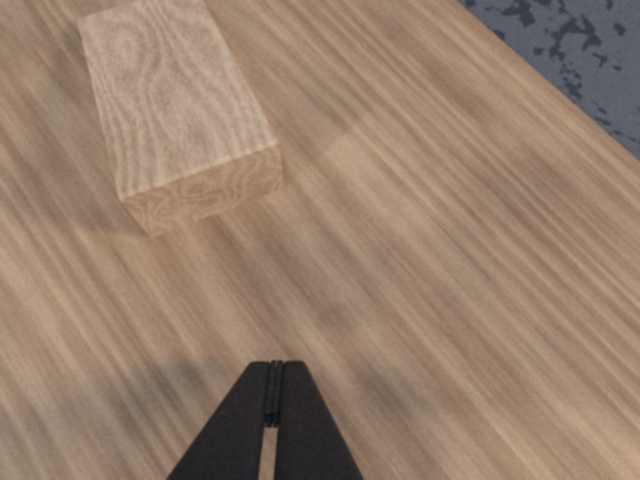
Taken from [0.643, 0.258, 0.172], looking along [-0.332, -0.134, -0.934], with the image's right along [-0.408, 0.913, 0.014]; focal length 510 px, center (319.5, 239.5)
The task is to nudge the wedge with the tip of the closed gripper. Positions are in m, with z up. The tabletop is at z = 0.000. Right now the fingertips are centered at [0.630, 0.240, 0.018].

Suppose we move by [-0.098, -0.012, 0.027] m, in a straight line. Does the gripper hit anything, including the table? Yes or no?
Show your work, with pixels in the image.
Path of the gripper's tip: [277, 367] to [373, 47]
Height above the table: 0.018 m to 0.045 m
Nothing is in the way.
Answer: No

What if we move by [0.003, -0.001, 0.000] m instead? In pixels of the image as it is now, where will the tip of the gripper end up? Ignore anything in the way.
[271, 374]

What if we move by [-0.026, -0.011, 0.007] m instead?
[279, 268]

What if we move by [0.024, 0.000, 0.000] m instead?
[238, 449]
